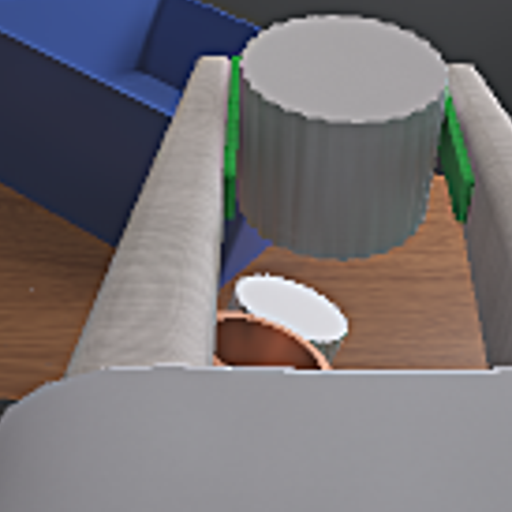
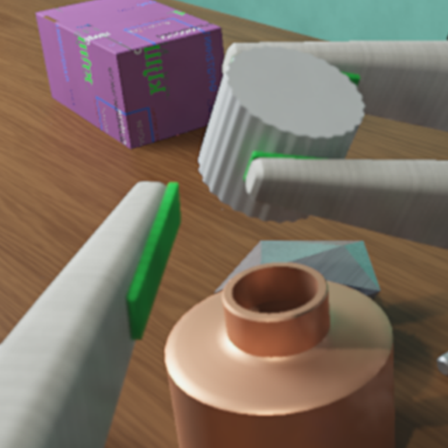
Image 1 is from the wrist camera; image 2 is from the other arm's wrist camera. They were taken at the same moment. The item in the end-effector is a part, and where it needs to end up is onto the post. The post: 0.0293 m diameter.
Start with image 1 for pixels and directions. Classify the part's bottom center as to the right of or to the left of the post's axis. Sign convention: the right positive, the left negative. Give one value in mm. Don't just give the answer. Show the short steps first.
Bottom at (332, 196), post at (264, 352)
Gap along the axis ≈ 35.0 mm
Pushed straight on, it lands at (264, 352)
Its miss has a component of 0.1 px to the left
Scale that way ≈ 5.14 px/mm
Offset = 0.1 / 5.14 = 0.0 mm
=> 0.0

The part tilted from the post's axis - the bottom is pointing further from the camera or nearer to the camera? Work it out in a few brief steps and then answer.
If it were straight, the part would be seen about 72° from end-on
It's seen about 51° from end-on
Its rear end leans 72 - 51 = 21° nearer to the camera, so its bottom points further from the camera
=> further
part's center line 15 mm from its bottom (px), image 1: (339, 129)
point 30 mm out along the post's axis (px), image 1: (322, 220)
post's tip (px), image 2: (275, 288)
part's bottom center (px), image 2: (264, 174)
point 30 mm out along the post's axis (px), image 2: (266, 191)
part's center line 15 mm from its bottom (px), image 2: (281, 130)
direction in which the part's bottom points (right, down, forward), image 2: [-0.32, 0.72, 0.62]
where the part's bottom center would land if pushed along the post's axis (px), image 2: (275, 288)

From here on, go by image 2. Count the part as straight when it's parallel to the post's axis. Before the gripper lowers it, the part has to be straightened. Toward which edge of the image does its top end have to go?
Left
